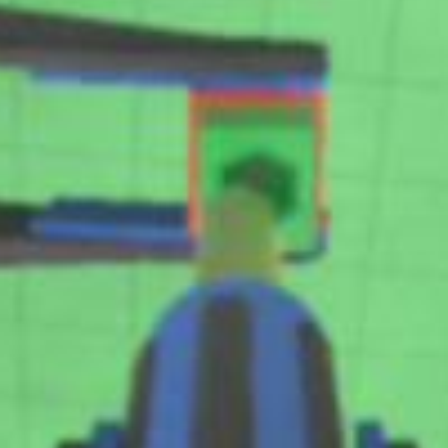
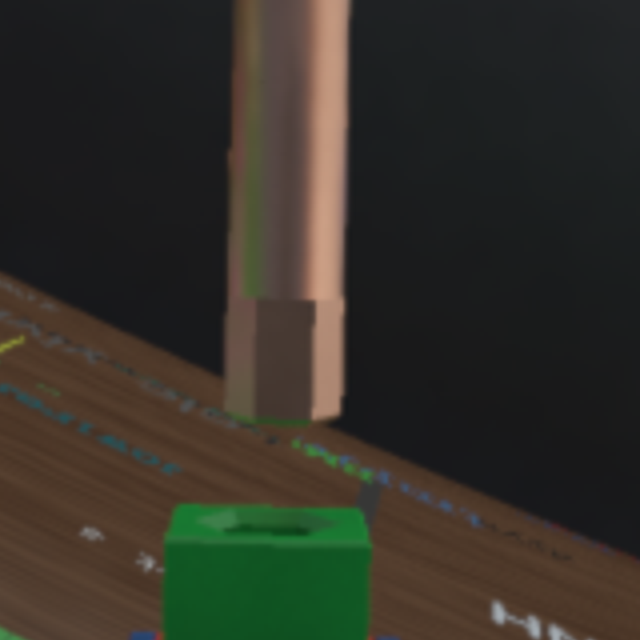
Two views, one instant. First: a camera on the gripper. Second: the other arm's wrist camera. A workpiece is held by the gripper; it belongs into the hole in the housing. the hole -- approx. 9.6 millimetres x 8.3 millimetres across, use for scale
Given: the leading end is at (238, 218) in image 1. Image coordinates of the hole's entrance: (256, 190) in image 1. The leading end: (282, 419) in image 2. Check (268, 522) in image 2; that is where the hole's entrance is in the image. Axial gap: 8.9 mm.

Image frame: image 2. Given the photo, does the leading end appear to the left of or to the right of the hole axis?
Right
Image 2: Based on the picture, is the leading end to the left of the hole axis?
No
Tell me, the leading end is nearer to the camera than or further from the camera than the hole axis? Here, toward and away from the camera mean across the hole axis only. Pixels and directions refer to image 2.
Nearer
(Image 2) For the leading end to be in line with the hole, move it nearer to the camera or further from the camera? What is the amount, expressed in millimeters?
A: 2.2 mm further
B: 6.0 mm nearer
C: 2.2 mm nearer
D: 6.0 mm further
A
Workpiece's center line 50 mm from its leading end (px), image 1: (237, 375)
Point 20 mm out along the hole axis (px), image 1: (257, 239)
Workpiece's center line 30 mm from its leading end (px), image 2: (291, 47)
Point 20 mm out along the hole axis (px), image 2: (273, 281)
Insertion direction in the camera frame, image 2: [-0.02, 0.99, -0.15]
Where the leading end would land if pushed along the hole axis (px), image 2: (279, 527)
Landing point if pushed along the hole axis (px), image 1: (238, 197)
